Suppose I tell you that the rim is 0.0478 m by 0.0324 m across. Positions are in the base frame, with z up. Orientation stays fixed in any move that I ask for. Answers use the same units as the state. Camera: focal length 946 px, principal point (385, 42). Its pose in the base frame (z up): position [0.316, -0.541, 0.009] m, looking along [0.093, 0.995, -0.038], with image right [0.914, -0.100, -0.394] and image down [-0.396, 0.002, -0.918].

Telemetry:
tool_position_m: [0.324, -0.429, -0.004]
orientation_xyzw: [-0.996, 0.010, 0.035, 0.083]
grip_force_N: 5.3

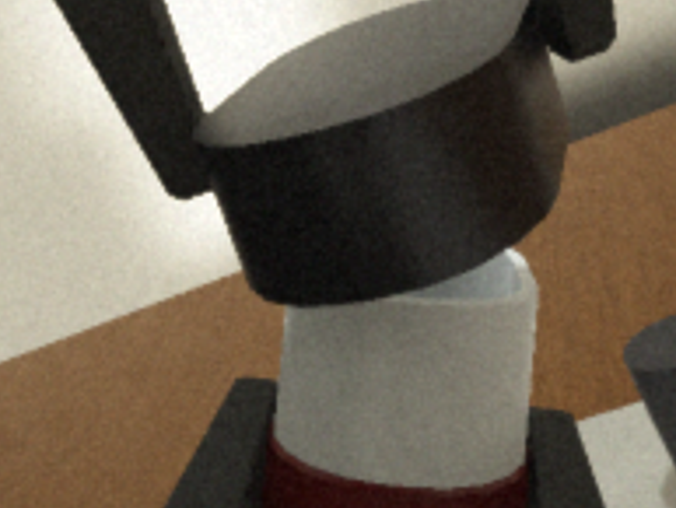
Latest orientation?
[-0.996, 0.010, 0.035, 0.083]
